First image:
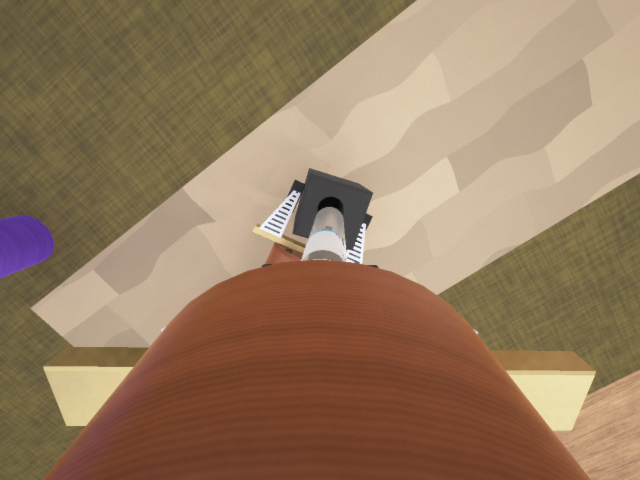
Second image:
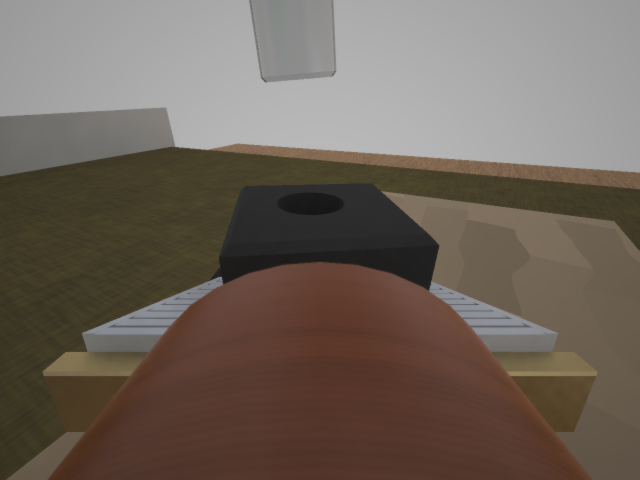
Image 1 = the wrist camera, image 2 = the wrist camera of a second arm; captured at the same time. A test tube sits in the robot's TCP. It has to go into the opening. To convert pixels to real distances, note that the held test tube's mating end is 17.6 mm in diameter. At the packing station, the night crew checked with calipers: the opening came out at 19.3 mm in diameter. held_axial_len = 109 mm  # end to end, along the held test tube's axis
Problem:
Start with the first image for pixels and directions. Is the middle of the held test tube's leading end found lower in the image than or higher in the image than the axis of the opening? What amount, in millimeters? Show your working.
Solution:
Tip at (329, 220), opening at (330, 210)
Gap along the axis ≈ 30.7 mm
Pushed straight in, it lands at (326, 210)
Its miss has a component of 0.6 px toward the bottom of the picture
Scale that way ≈ 1.37 px/mm
Offset = 0.6 / 1.37 = 0.4 mm
=> lower, 0.4 mm
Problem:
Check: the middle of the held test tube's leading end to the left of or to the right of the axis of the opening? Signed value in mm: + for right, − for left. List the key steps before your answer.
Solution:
Tip at (329, 220), opening at (330, 210)
Gap along the axis ≈ 30.7 mm
Pushed straight in, it lands at (326, 210)
Its miss has a component of 4.5 px left
Scale that way ≈ 1.39 px/mm
Offset = 4.5 / 1.39 = 3.2 mm
=> -3.2
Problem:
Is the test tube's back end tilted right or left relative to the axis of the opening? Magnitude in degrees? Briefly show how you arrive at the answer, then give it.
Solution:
Tip at (329, 220)
50 mm back along its center line: (326, 246)
If it were straight, that would be at (337, 246)
The difference has a component of 11.3 px left
At about 2.19 px/mm, that's 11.3 / 2.19 = 5.2 mm
Its back end leans asin(5.2 / 50) = 6° that way, so its tip points right
=> left, 6°
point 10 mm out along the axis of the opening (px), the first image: (331, 212)
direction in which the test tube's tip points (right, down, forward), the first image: [0.06, -0.29, 0.95]
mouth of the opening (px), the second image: (310, 202)
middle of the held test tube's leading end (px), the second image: (299, 79)
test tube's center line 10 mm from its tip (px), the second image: (294, 26)
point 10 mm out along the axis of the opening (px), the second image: (310, 167)
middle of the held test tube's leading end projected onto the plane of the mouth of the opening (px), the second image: (300, 204)
